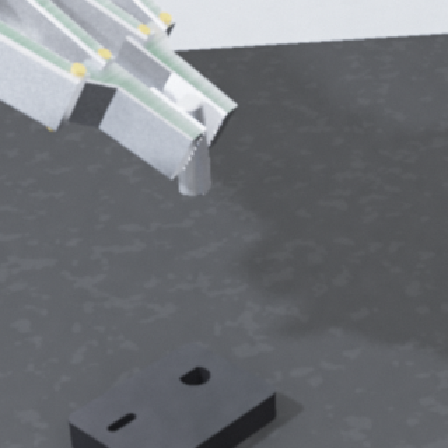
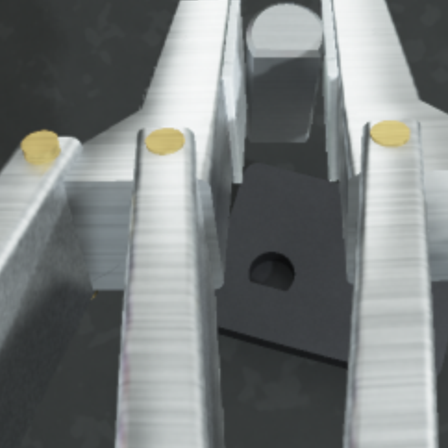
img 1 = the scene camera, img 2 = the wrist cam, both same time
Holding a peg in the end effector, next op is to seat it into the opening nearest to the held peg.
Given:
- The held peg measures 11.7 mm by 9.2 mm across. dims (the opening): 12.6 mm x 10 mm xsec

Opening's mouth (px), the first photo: (194, 375)
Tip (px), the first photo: (194, 188)
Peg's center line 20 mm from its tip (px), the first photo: (189, 137)
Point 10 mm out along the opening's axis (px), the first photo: (193, 355)
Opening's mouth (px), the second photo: (271, 273)
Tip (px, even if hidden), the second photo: (277, 127)
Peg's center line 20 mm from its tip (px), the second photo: (282, 77)
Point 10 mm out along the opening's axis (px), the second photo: (271, 264)
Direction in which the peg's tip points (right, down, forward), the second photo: [-0.05, 0.45, 0.89]
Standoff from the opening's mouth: 84.5 mm
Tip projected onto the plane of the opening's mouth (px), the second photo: (276, 254)
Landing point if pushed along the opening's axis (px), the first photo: (205, 381)

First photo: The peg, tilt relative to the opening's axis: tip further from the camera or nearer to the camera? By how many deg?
1 degree further

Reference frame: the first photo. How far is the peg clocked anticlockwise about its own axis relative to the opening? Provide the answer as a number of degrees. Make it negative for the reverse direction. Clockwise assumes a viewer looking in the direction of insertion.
17

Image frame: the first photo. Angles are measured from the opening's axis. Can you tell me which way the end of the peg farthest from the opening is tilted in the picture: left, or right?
Left

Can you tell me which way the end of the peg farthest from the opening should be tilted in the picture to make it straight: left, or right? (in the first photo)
Right

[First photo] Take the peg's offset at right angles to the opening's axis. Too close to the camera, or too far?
Too close.

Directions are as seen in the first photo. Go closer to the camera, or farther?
Farther.

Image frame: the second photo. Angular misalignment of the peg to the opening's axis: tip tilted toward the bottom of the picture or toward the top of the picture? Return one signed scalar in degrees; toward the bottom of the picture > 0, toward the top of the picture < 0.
-1
